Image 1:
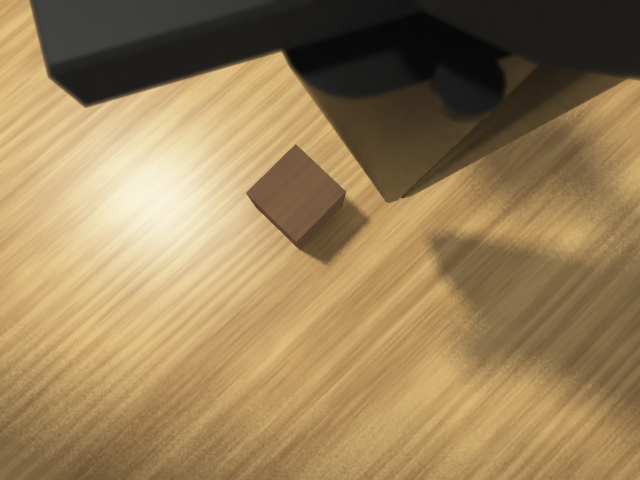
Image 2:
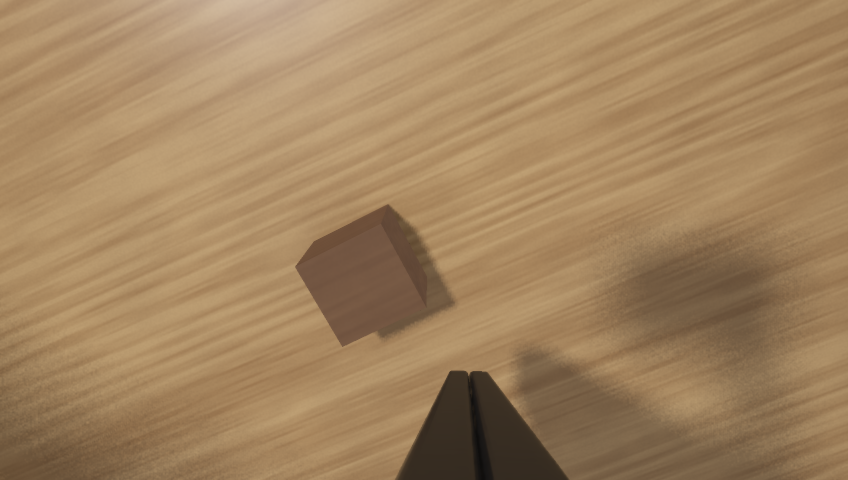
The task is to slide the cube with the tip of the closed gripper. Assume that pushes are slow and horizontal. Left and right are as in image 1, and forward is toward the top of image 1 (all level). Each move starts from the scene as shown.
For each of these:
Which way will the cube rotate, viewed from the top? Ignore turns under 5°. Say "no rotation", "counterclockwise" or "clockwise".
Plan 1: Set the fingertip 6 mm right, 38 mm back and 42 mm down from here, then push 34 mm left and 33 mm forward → clockwise
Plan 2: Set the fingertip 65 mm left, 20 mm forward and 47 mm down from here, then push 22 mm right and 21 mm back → counterclockwise
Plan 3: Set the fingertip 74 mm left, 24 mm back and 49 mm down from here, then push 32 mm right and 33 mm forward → clockwise
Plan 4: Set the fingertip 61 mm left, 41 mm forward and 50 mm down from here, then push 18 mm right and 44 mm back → counterclockwise
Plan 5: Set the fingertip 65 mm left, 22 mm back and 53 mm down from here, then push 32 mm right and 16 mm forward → counterclockwise
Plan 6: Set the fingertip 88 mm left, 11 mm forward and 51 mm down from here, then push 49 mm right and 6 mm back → counterclockwise
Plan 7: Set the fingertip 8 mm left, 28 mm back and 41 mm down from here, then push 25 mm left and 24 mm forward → clockwise
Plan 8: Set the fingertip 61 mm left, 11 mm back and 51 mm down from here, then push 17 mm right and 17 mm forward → clockwise
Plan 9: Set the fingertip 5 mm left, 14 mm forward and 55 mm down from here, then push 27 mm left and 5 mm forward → counterclockwise
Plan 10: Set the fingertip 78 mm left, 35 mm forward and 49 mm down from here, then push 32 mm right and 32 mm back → counterclockwise
